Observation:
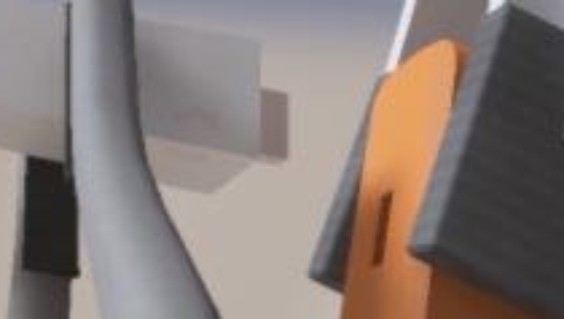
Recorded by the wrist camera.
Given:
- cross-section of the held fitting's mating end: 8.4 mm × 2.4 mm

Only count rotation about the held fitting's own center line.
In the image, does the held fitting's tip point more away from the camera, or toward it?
Away
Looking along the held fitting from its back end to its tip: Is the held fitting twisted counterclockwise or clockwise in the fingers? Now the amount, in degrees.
Clockwise, 18°
